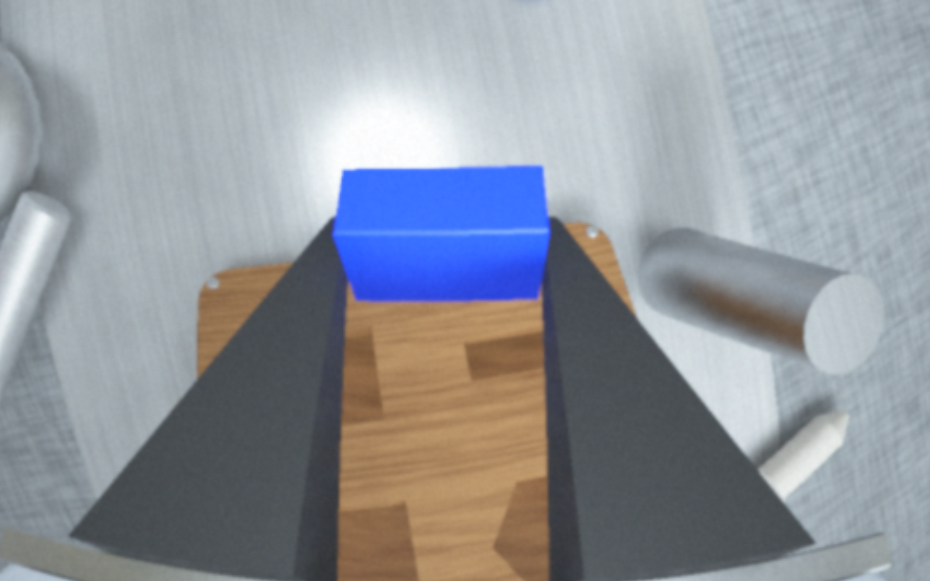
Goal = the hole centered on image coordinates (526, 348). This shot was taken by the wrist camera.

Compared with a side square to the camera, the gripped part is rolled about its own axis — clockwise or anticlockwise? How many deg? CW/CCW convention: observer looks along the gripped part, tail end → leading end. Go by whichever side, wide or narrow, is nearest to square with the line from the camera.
4.6° clockwise
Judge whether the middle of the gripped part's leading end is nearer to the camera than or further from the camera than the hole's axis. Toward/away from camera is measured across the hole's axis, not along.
Nearer
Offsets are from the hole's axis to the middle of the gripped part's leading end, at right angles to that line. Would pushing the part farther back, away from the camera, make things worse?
No
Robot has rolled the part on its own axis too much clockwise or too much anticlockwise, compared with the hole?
clockwise
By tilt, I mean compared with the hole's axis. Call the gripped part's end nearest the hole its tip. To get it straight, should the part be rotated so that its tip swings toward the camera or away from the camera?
Toward the camera
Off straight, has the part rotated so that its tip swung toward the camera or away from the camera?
Away from the camera
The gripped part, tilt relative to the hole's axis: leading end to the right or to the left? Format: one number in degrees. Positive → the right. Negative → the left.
1.3
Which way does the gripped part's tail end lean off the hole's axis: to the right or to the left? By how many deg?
1.3° left
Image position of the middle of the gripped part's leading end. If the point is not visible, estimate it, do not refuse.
(447, 271)
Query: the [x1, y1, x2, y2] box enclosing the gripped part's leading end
[358, 242, 535, 299]
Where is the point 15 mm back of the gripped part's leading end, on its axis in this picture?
(443, 233)
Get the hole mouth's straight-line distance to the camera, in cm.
21.8 cm
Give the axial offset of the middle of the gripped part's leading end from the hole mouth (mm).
76.9
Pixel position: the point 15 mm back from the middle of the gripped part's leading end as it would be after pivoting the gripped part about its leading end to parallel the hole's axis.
(446, 231)
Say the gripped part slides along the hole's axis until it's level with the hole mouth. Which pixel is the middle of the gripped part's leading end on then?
(450, 397)
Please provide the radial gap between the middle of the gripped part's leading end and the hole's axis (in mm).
27.3
